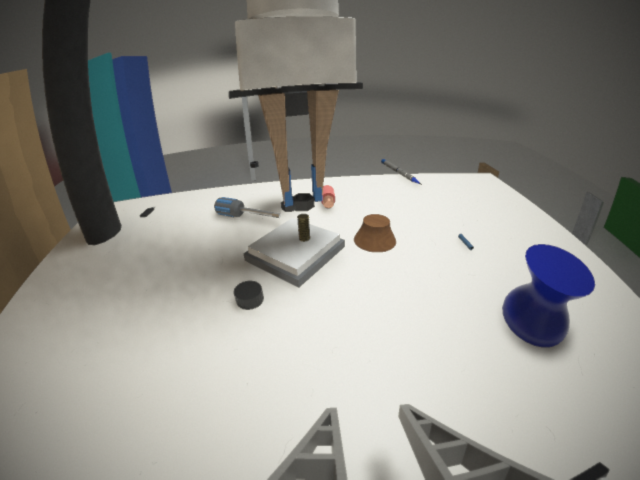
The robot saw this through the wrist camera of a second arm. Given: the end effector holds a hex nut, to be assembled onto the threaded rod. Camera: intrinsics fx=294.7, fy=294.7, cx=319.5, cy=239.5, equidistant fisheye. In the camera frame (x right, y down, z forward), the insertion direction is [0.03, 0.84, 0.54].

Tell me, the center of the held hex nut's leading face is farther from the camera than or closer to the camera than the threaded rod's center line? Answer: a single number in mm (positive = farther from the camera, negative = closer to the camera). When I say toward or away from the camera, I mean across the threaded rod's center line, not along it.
0
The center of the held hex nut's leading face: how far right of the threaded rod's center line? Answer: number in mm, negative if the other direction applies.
1
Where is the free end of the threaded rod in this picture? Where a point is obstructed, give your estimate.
(303, 216)
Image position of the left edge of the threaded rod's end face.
(297, 216)
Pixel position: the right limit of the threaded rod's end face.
(309, 215)
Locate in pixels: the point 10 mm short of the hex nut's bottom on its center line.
(302, 197)
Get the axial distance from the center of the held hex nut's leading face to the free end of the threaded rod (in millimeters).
9 mm
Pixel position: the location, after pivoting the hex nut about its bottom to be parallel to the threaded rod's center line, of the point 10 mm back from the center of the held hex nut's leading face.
(302, 197)
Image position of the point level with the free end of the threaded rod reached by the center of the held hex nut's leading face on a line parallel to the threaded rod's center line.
(303, 215)
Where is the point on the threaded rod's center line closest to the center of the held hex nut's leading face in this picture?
(302, 207)
